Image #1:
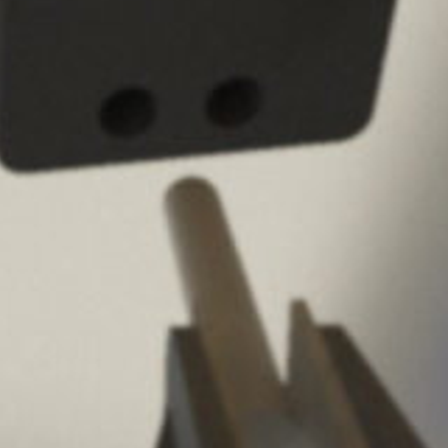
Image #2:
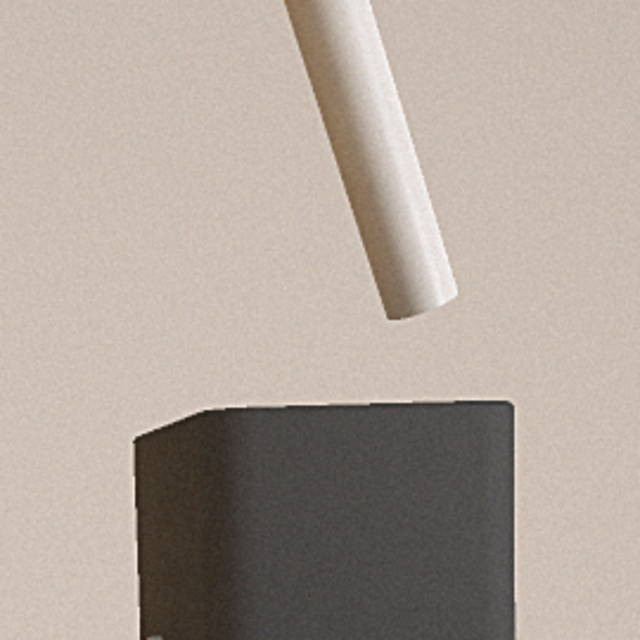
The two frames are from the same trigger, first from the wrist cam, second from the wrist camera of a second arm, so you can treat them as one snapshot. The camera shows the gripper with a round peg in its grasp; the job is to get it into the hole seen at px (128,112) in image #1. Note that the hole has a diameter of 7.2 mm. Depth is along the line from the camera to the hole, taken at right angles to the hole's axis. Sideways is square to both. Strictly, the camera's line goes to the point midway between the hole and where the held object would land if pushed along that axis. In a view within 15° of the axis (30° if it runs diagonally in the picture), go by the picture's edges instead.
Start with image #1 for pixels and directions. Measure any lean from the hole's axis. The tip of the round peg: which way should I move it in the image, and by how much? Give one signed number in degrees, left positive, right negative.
2°

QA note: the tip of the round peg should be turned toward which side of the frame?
Left

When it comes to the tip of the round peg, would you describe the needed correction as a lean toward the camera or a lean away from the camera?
Toward

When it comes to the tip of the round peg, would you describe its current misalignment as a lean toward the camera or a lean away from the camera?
Away

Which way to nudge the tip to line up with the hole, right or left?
left

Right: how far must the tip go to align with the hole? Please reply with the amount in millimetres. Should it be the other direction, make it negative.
-2

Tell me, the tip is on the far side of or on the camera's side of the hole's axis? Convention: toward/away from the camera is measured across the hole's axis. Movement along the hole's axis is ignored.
far side

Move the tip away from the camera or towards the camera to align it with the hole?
towards
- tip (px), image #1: (191, 204)
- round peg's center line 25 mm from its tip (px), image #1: (211, 276)
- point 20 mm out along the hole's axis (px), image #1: (174, 222)
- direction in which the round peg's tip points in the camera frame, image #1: [-0.01, -0.39, 0.92]
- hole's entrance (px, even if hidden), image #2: (378, 414)
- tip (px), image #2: (422, 305)
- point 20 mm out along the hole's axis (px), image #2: (375, 182)
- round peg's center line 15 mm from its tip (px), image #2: (371, 144)
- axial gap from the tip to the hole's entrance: 10 mm
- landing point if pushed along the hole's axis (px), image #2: (423, 416)
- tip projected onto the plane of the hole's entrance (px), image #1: (168, 150)

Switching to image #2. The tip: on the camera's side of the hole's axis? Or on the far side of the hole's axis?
far side

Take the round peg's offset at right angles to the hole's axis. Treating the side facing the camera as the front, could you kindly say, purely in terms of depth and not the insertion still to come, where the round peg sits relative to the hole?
Behind it
